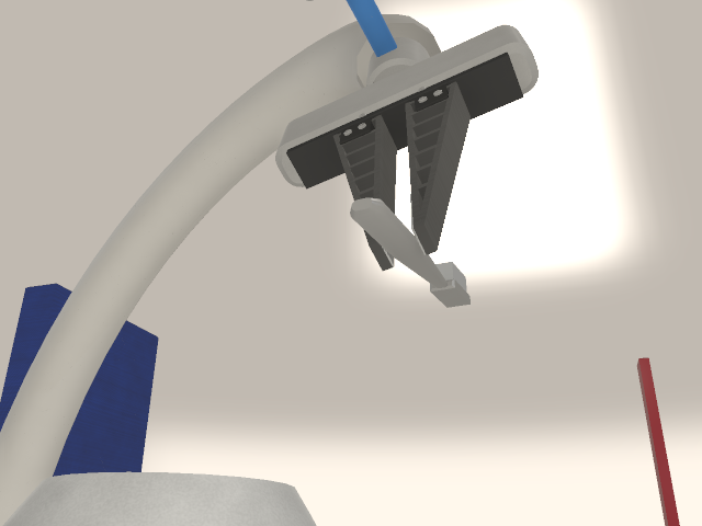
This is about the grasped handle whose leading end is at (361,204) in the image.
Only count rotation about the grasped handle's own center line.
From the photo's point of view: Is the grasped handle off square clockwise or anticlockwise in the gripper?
clockwise
